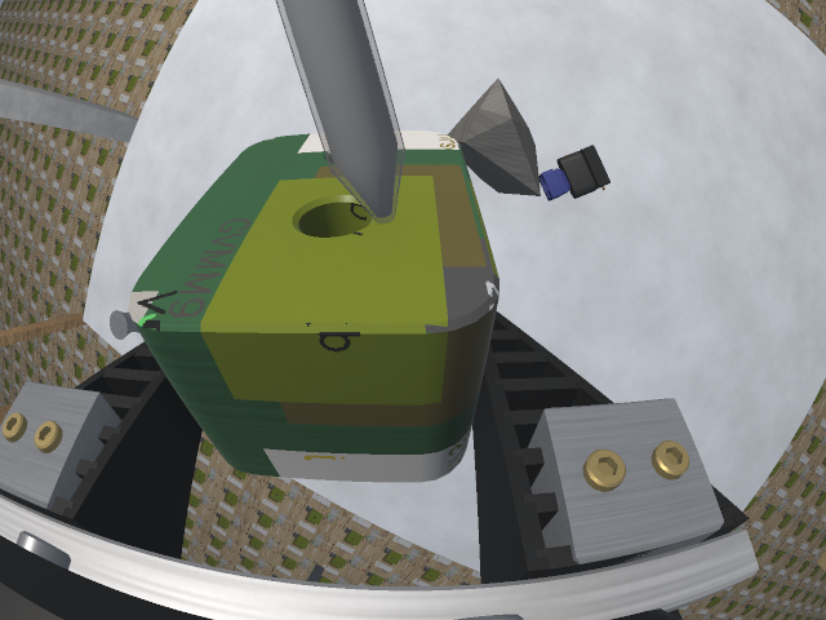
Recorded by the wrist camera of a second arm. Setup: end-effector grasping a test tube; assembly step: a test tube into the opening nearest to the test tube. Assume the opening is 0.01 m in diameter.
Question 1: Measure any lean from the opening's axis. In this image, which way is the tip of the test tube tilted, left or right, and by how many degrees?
Right, 12.7 degrees
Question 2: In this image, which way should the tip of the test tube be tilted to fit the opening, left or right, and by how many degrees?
Left, 12.7 degrees
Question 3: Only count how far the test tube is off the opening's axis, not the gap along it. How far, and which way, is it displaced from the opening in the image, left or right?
6.6 mm right
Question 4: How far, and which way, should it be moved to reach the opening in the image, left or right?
6.6 mm left
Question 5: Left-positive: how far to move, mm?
6.6 mm
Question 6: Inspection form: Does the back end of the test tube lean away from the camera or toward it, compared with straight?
The back end leans 9.4° away from the camera.
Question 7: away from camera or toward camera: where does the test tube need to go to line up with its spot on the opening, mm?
away from camera, 3.6 mm
